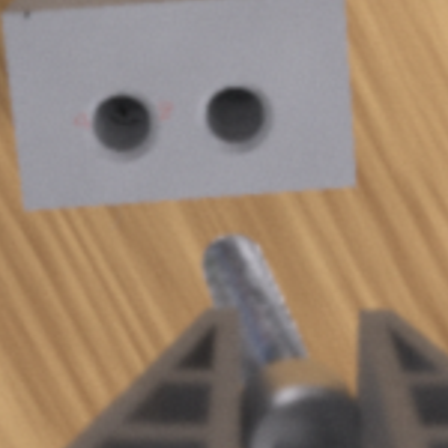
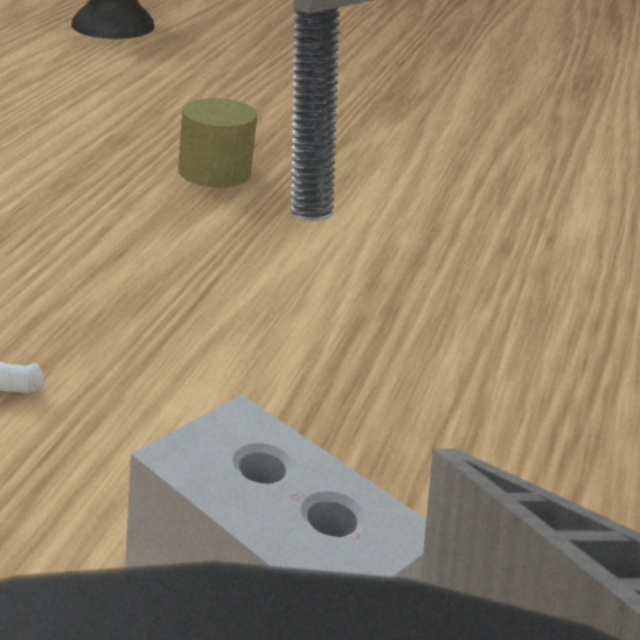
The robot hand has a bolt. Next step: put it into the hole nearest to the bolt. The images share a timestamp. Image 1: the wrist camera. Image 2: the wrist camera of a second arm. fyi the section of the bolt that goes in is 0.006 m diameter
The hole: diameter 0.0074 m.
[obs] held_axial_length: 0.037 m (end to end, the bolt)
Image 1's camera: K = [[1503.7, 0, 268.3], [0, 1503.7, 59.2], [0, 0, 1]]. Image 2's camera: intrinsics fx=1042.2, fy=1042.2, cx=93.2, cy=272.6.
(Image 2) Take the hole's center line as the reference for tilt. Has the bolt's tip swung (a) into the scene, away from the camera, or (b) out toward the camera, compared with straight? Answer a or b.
b

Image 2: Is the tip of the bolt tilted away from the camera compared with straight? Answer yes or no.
no

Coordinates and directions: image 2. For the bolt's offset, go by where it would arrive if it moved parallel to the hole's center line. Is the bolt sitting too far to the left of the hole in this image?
No

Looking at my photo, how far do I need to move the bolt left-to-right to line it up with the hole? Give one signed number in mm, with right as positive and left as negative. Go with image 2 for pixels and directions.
-2 mm

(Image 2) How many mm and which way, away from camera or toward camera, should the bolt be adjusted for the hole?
2 mm toward the camera.

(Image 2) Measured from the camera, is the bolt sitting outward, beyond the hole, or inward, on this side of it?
Outward
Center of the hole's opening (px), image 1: [234, 117]
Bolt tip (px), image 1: [231, 261]
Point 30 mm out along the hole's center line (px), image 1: [232, 190]
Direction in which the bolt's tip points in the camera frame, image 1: [-0.17, -0.23, 0.96]
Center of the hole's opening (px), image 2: [263, 463]
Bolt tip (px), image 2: [311, 214]
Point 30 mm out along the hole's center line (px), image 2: [284, 301]
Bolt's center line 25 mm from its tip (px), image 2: [316, 29]
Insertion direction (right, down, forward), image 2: [-0.02, 0.86, 0.51]
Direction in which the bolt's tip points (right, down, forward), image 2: [0.06, 0.92, 0.39]
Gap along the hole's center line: 43 mm
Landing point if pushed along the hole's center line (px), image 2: [276, 455]
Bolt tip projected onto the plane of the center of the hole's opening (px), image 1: [235, 140]
